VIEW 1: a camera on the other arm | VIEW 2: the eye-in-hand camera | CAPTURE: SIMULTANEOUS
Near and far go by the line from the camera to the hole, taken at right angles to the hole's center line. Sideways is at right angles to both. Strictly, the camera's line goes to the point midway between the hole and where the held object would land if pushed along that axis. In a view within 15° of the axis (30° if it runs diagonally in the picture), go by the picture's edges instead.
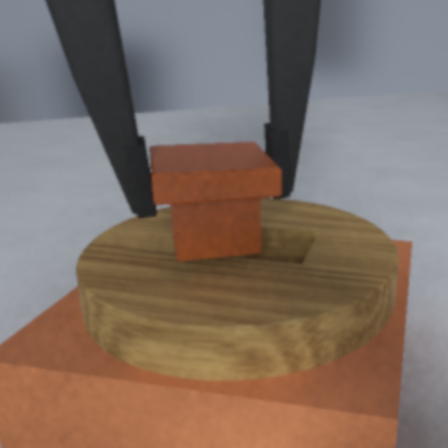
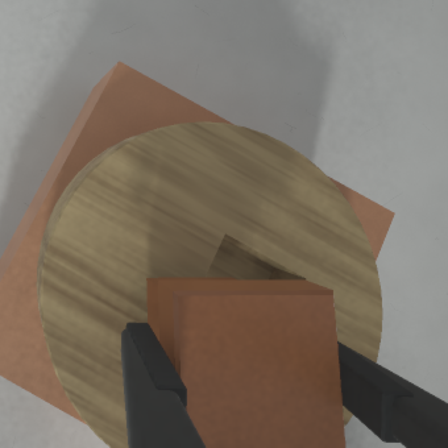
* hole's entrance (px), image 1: (271, 243)
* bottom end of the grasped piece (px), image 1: (214, 241)
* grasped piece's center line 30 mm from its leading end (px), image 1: (211, 174)
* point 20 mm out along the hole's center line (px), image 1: (270, 202)
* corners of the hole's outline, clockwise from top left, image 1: (245, 225), (318, 232), (302, 264), (218, 255)
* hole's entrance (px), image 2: (247, 298)
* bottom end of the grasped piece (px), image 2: (191, 323)
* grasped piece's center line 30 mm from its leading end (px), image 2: (242, 365)
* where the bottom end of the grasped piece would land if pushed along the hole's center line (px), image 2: (183, 317)
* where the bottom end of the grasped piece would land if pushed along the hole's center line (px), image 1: (215, 255)
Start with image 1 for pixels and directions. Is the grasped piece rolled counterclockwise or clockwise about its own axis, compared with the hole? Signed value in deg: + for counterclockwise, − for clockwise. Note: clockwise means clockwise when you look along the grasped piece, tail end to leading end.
+28
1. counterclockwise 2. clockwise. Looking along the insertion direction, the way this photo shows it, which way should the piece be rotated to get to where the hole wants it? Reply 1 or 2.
2
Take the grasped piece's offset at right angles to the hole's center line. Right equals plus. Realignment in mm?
25.1 mm
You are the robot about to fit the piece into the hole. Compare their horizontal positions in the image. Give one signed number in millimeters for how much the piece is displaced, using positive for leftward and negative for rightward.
+25.1 mm
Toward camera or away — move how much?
11.2 mm away from the camera.
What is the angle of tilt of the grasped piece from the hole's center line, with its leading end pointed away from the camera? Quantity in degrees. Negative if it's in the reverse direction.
0
